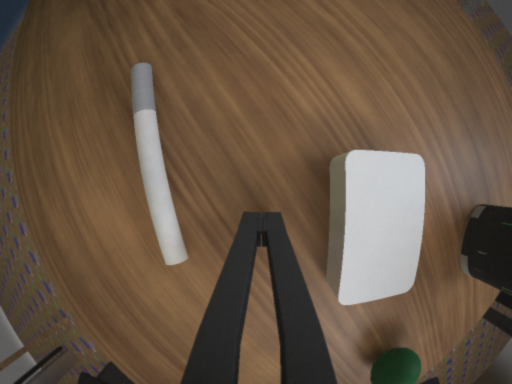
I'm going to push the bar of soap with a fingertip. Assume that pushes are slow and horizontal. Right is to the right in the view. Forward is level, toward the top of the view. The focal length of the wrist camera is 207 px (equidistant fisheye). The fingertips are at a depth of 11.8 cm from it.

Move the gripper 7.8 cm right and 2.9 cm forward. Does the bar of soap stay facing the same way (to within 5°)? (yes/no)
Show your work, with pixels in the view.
The push goes from [262, 220] to [383, 172].
In the view, it goes mostly right.
The center of mass is at [377, 226].
The push's line passes above the center of mass.
Pushing right, above the center of mass, turns it clockwise.
Answer: no
